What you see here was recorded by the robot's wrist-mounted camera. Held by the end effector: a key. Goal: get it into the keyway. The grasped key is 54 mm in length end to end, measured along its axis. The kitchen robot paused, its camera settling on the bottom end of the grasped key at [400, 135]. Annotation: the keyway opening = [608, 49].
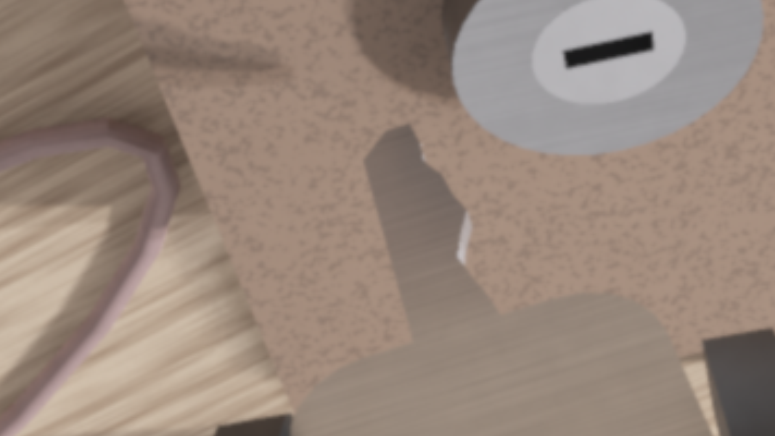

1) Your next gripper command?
Tilt the key's back end 5 degrees to the left and 11 degrees further from the camera, pivoting on its tip. Shift the key 18.8 mm to the right and 3.0 mm nearer to the camera. Then guide it straight in.
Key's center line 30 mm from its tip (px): [475, 377]
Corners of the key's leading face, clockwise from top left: [385, 130], [409, 123], [414, 139], [390, 147]
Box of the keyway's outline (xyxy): [562, 30, 654, 69]
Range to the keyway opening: 15.4 cm
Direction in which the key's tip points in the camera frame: [-0.21, -0.57, 0.79]
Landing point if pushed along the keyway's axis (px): [397, 123]
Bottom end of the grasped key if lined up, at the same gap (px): [612, 62]
